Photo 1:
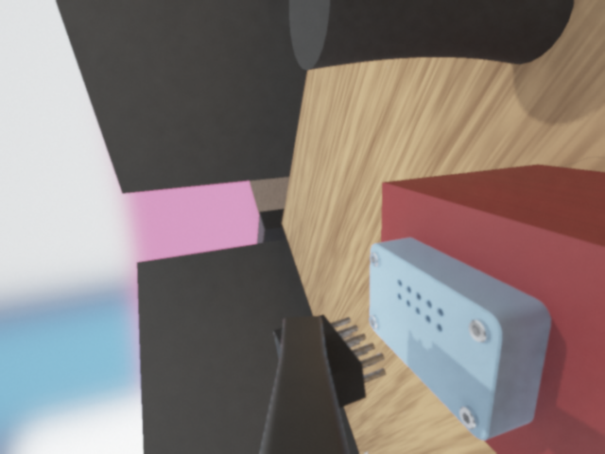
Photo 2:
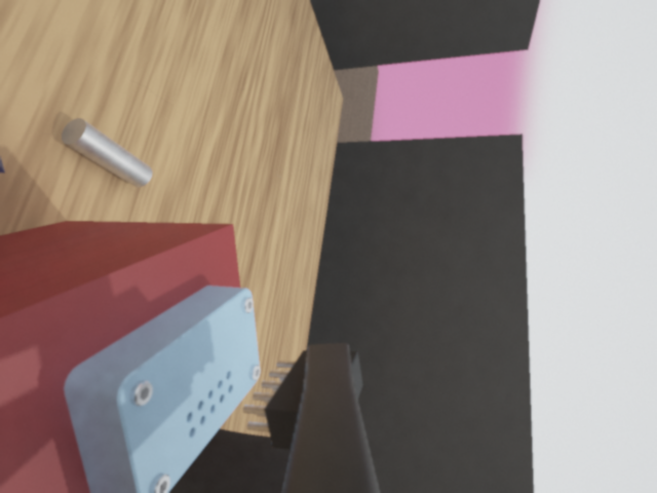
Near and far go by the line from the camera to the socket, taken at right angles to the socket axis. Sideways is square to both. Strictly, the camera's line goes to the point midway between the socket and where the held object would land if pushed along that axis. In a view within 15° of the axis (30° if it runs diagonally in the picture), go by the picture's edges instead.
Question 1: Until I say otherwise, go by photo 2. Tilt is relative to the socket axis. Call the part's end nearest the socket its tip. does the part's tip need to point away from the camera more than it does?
no
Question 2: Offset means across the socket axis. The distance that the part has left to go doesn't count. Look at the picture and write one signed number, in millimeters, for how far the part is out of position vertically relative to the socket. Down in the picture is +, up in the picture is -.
-5 mm
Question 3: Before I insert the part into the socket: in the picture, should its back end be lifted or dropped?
Dropped
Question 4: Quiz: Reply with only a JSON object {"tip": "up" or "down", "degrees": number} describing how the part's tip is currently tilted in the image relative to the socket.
{"tip": "down", "degrees": 5}
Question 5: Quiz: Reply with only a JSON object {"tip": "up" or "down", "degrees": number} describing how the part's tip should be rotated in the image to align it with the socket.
{"tip": "up", "degrees": 5}
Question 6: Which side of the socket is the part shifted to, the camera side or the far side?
The camera side, 7 mm.
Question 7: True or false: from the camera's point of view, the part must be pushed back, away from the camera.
True
